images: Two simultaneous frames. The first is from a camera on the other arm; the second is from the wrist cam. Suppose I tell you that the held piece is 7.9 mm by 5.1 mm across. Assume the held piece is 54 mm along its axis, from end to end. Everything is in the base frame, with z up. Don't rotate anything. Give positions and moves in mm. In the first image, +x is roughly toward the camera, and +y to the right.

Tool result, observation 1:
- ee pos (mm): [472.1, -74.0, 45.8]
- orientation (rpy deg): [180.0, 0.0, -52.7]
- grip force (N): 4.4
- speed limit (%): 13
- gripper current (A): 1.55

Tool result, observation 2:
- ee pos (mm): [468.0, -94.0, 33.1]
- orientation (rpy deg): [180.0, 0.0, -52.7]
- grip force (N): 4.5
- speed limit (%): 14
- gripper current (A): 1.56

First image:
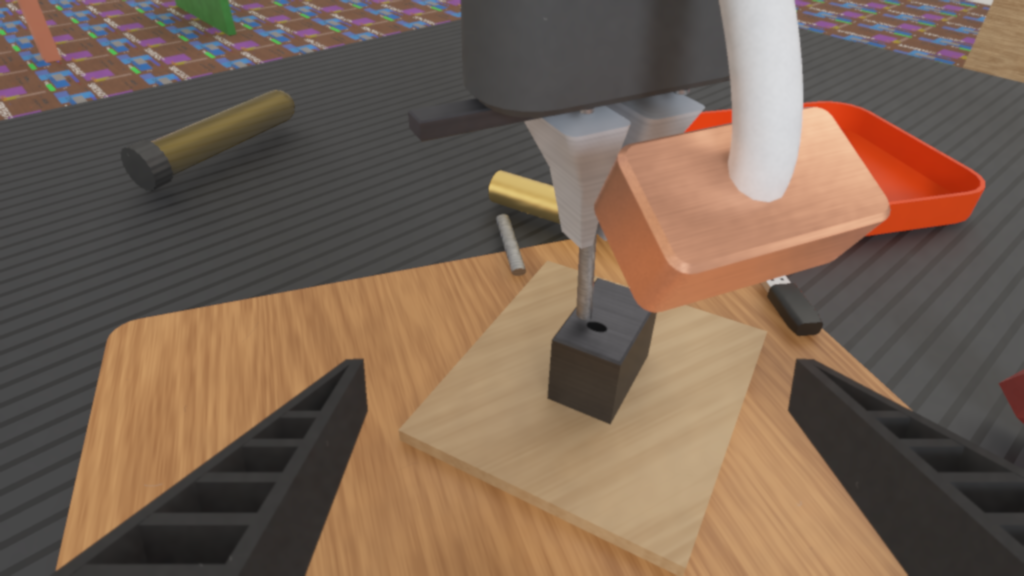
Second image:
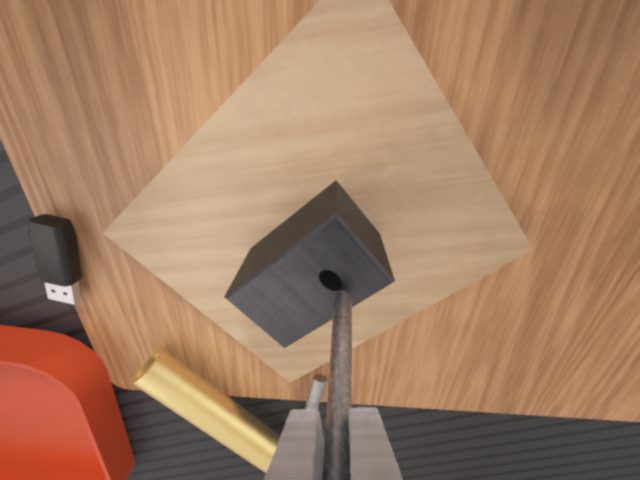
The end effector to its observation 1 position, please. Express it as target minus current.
[4.1, 20.0, 12.7]
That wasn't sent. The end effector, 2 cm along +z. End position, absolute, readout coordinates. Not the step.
[468.0, -94.0, 53.1]
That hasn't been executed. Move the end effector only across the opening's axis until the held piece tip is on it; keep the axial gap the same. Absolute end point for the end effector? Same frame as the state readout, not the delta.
[469.9, -88.6, 33.1]
